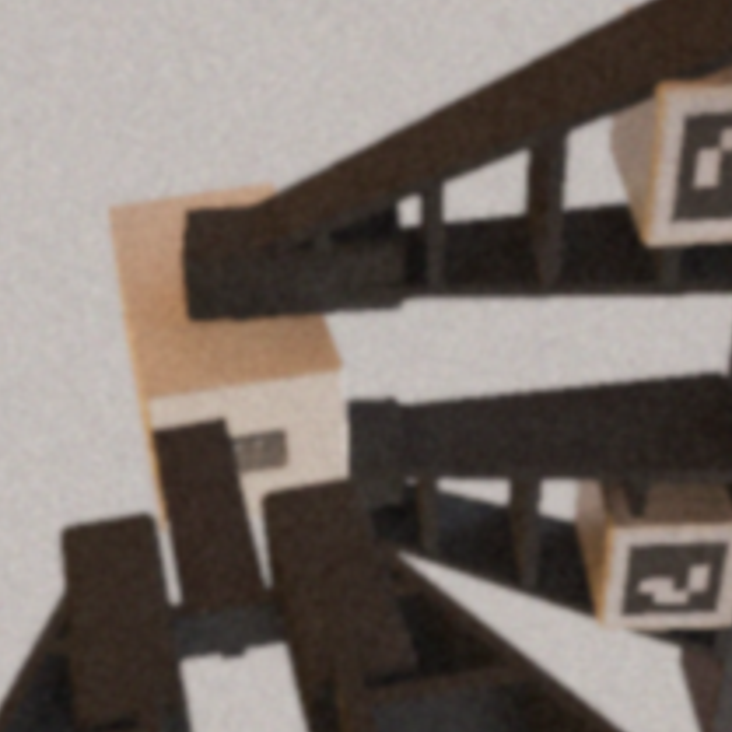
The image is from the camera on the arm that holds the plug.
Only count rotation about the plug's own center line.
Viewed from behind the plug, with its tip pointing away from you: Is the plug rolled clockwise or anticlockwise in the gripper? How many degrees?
0°
